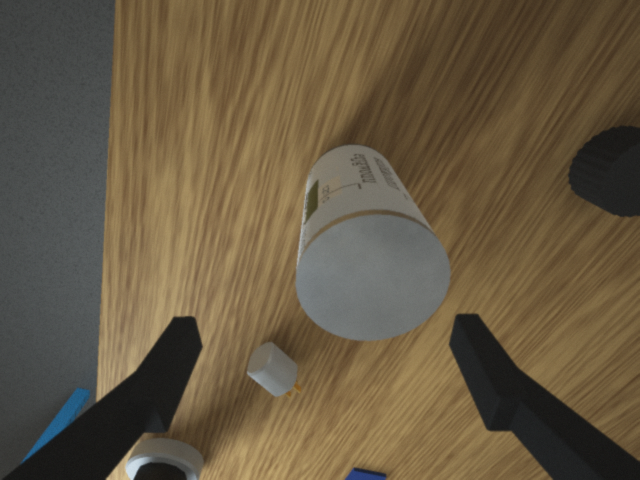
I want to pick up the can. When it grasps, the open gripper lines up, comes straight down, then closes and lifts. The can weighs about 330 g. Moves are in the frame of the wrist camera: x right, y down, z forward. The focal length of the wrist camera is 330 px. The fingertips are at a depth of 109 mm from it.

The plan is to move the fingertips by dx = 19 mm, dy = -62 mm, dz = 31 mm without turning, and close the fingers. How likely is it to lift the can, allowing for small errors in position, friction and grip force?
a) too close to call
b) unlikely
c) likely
b

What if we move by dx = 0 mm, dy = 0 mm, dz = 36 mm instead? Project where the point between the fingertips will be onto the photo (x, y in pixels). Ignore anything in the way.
(323, 308)
